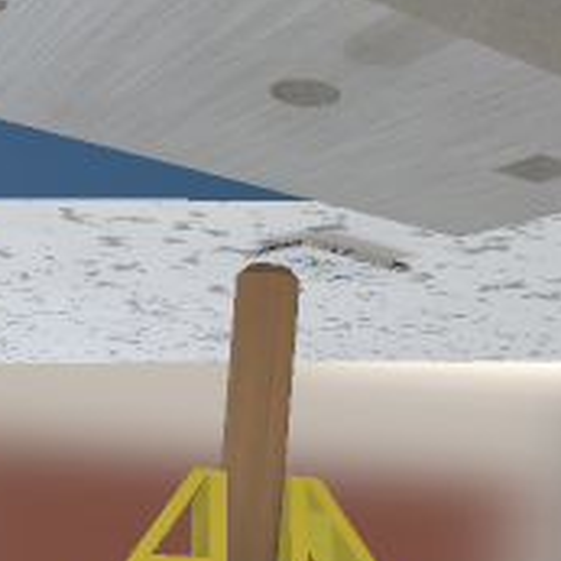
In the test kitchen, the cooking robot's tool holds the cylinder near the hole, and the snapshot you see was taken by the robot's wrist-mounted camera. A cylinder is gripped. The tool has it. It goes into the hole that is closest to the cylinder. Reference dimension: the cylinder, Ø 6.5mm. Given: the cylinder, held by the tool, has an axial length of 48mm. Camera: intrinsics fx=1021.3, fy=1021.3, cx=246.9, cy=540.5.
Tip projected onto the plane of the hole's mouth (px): (281, 107)
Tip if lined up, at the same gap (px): (291, 260)
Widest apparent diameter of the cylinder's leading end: 43 px
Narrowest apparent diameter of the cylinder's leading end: 9 px
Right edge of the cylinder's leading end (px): (290, 269)
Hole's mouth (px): (305, 93)
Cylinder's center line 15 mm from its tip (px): (257, 417)
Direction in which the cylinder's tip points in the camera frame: [0.08, -1.00, -0.05]
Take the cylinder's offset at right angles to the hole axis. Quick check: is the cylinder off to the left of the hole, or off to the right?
It's off to the left.
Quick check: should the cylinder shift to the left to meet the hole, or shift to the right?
It should shift to the right.
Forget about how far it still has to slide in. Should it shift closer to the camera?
Yes
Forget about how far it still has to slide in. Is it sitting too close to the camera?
No
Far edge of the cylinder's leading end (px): (268, 272)
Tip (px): (268, 267)
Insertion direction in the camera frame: [0.08, -1.00, -0.05]
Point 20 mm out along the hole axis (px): (288, 304)
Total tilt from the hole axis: 0°
